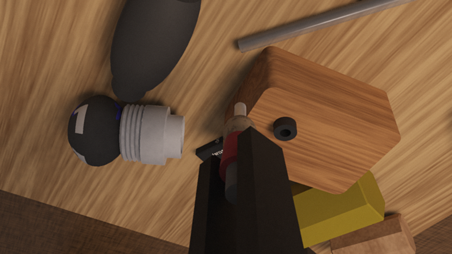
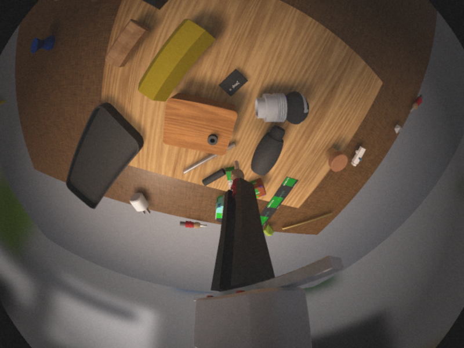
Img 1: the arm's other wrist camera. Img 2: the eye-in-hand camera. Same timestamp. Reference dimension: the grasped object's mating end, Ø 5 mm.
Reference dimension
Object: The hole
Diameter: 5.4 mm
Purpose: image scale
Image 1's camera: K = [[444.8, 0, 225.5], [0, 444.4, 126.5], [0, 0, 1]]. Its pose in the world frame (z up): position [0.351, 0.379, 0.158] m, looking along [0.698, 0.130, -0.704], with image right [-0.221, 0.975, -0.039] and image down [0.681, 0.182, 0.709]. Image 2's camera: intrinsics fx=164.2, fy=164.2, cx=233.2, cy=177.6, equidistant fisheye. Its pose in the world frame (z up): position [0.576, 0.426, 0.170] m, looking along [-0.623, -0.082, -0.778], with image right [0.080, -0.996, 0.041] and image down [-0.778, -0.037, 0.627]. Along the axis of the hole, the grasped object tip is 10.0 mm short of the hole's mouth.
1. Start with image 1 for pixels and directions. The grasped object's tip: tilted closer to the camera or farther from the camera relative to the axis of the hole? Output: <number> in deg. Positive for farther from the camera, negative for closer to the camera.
13
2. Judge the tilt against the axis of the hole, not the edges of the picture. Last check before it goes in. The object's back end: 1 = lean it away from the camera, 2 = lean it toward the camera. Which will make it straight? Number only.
1
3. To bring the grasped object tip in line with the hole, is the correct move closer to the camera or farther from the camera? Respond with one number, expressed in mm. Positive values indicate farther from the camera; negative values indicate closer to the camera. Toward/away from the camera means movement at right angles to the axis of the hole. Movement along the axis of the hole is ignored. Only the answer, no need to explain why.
27.3
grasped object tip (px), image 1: [240, 107]
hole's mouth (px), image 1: [285, 133]
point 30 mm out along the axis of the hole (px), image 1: [289, 182]
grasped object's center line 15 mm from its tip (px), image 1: [240, 125]
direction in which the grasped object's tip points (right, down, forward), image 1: [0.03, -0.54, 0.84]
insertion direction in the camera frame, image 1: [0.04, -0.71, 0.70]
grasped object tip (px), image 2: [236, 161]
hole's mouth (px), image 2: [212, 140]
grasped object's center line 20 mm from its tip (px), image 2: [237, 175]
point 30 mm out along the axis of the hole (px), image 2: [210, 154]
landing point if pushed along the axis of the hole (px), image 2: [235, 157]
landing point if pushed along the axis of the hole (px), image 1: [240, 91]
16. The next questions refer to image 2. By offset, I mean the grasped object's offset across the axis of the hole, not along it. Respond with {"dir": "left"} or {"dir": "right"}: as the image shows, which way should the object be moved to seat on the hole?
{"dir": "left"}
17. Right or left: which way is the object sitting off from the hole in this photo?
right
